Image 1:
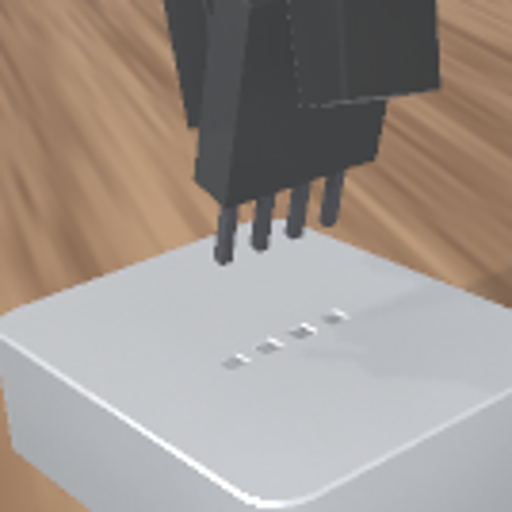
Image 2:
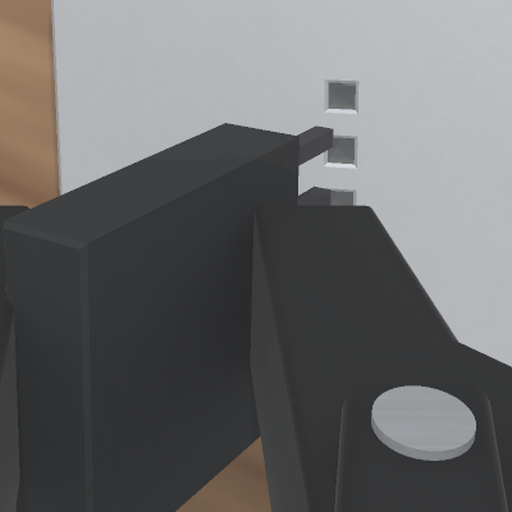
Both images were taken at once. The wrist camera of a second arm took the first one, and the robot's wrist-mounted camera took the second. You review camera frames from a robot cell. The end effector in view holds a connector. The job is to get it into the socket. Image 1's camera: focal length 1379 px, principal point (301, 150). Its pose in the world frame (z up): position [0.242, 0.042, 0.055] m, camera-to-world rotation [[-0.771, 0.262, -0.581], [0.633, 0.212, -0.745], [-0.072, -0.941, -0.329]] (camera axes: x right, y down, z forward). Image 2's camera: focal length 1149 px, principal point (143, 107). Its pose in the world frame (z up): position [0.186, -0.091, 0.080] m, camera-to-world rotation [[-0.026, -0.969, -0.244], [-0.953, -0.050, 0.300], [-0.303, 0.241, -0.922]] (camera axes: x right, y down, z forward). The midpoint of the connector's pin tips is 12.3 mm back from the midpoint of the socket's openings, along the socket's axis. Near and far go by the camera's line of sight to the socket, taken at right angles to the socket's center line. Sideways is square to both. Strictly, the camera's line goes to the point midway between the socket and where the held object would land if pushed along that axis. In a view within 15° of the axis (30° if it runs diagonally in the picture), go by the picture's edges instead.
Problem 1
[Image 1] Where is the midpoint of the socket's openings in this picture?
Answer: (284, 338)
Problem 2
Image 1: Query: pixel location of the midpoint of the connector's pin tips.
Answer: (276, 241)
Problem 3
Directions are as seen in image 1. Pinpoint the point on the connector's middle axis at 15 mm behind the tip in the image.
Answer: (292, 132)
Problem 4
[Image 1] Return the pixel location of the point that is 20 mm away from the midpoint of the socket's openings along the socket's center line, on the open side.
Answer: (271, 180)
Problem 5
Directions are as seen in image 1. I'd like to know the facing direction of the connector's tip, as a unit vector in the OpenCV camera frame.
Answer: [-0.13, 0.83, 0.54]
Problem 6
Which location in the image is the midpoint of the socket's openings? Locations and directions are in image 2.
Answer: (340, 178)
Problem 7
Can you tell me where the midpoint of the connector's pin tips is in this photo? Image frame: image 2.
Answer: (321, 226)
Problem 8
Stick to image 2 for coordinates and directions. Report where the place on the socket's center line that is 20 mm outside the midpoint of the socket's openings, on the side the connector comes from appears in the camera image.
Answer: (301, 258)
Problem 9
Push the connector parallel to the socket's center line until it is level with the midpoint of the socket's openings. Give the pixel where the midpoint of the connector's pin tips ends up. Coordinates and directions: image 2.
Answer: (343, 181)
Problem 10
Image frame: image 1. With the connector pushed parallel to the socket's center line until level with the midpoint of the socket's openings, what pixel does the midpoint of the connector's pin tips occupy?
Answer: (284, 337)
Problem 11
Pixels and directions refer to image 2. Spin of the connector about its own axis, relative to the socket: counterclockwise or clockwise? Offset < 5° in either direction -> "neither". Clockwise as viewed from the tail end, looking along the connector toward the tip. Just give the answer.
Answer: neither
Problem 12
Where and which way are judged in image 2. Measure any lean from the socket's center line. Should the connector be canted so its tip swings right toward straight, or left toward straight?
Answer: Left
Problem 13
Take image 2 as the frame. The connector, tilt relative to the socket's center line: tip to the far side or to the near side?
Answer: near side
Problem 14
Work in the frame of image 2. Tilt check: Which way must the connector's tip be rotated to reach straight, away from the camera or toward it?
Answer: The tip must be rotated 8° away from the camera.
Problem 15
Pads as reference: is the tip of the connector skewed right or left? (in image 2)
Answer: right
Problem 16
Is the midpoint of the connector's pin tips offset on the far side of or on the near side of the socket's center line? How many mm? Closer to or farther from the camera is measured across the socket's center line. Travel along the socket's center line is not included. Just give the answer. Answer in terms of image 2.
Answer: 0.1 mm to the far side
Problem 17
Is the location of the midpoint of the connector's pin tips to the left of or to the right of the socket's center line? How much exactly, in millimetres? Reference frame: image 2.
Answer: 0.3 mm right
